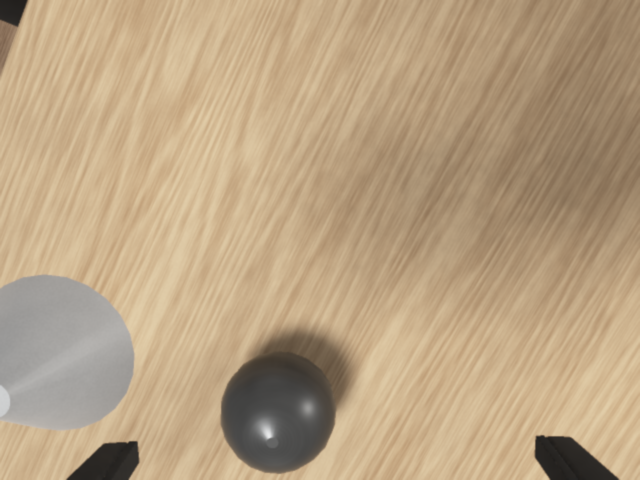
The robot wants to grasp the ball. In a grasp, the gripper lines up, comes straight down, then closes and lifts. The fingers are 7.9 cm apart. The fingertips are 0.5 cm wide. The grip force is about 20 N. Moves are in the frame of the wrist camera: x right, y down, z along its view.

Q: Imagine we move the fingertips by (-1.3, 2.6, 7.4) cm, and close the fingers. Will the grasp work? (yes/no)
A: no

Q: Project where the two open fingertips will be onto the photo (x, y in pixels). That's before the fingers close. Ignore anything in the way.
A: (177, 436) and (404, 433)

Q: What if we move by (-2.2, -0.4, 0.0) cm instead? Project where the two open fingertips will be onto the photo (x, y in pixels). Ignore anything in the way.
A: (31, 431) and (423, 425)

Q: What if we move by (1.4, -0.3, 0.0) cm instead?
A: (206, 437) and (602, 432)

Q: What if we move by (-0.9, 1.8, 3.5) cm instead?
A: (153, 462) and (445, 458)

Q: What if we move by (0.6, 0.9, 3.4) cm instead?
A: (205, 430) and (500, 425)
